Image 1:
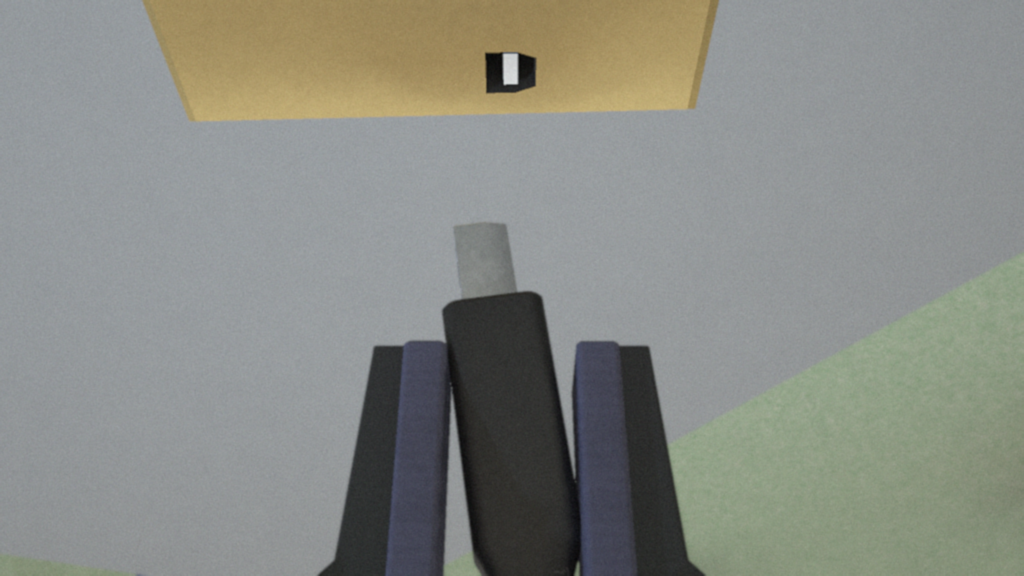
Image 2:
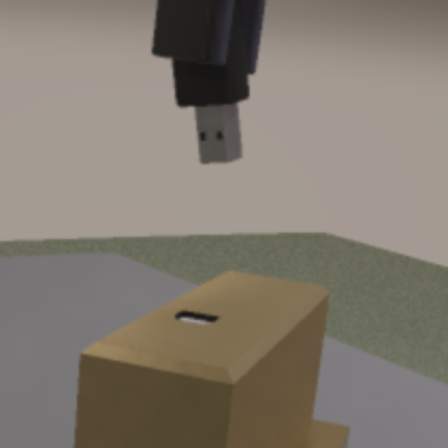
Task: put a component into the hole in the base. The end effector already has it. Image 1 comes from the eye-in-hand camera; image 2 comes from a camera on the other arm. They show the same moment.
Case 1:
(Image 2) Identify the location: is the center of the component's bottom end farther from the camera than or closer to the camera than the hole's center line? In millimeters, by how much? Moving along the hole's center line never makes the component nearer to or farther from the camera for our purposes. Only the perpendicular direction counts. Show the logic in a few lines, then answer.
Image 2: tip at (219, 160), hole at (195, 317)
Image 1: tip at (480, 235), hole at (510, 72)
Let g be the gap along the axis, d the offset away from image 2's camera, and s the offset to the right in image 2
s ≈ 1.7 mm
In image 2 it looks 32.4 mm out along the axis: 0.97 g + 0.25 d = 32.4
In image 1 it looks -5.4 mm across the axis (right is positive): -0.96 d - 0.27 s = -5.4
Solving: g = 32.1 mm, d = 5.1 mm
So: farther, 5.1 mm
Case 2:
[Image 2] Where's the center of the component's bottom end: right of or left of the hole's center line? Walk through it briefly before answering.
Tip at (219, 160), hole at (195, 317)
Gap along the axis ≈ 32.1 mm
Pushed straight in, it lands at (204, 312)
Its miss has a component of 8.1 px right
Scale that way ≈ 4.78 px/mm
Offset = 8.1 / 4.78 = 1.7 mm
So: right
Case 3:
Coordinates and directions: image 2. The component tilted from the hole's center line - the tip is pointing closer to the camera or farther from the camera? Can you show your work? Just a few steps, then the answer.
If it were straight, the component would be seen about 85° from end-on
It's seen about 82° from end-on
Its back end leans 85 - 82 = 3° closer to the camera, so its tip points farther from the camera
So: farther
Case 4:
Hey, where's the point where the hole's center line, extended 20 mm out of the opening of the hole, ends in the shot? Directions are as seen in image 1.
(515, 168)
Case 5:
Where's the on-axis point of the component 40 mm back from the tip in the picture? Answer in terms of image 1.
(523, 521)
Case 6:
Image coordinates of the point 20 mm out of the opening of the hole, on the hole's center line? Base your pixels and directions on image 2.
(205, 221)
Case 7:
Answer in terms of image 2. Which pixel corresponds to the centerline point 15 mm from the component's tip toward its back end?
(212, 88)
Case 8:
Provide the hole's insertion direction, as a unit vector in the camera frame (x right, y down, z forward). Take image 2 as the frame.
[-0.08, 0.97, 0.24]
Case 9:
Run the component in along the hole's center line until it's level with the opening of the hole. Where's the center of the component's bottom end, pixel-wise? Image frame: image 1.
(476, 73)
